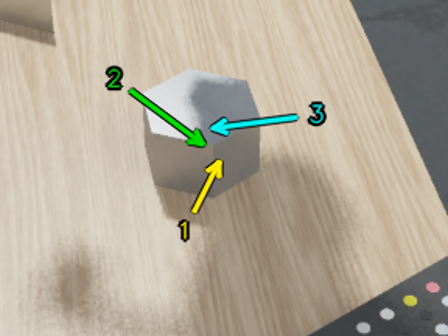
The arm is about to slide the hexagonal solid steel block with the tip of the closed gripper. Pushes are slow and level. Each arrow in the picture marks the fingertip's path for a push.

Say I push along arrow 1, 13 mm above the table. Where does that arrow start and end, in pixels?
From (194, 211) to (219, 162)

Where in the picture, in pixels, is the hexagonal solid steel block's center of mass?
(200, 132)

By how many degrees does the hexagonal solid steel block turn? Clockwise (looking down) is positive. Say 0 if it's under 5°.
-21
